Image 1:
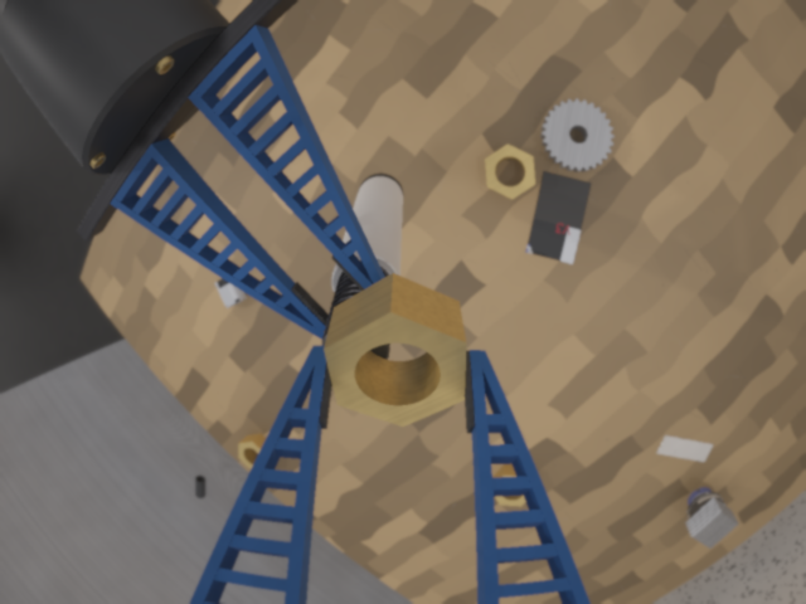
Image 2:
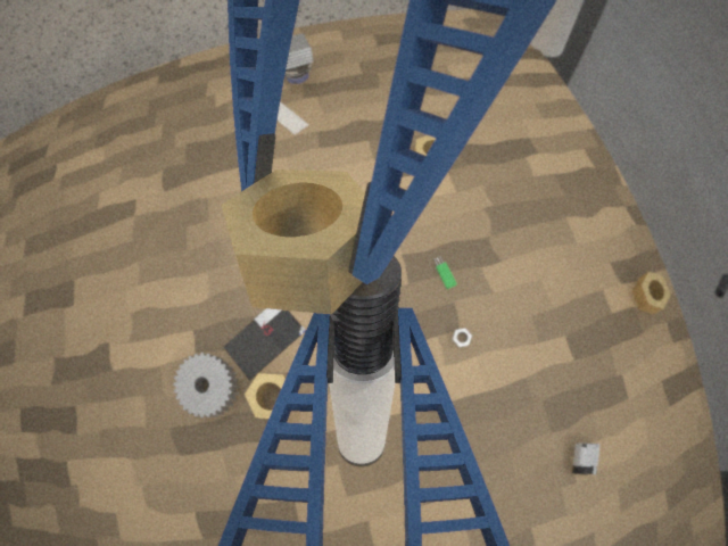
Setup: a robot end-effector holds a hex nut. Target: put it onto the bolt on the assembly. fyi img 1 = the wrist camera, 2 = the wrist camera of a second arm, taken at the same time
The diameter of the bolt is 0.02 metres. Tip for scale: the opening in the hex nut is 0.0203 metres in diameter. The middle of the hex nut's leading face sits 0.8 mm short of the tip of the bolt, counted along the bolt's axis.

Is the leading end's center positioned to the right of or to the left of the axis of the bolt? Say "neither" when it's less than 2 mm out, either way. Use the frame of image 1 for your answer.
Right
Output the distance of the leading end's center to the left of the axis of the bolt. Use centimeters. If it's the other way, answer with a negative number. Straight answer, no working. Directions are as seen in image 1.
-1.1
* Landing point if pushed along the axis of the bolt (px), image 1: (398, 330)
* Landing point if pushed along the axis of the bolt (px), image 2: (304, 264)
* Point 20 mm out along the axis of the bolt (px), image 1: (346, 405)
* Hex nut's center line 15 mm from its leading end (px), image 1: (397, 370)
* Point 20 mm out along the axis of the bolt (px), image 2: (364, 202)
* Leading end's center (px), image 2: (304, 261)
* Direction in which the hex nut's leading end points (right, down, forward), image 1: [0.01, -0.55, 0.83]
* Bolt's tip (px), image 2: (363, 268)
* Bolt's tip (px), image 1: (354, 353)
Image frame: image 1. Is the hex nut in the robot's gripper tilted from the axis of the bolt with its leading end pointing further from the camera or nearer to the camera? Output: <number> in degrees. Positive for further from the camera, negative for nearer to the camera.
0.0
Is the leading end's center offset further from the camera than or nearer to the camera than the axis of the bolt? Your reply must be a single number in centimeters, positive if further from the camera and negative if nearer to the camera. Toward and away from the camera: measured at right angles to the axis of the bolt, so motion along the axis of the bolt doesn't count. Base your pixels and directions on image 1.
-1.0
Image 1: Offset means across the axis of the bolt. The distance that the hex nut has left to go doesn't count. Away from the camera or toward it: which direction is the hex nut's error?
Toward the camera.
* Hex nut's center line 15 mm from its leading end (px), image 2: (298, 214)
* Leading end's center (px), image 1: (398, 332)
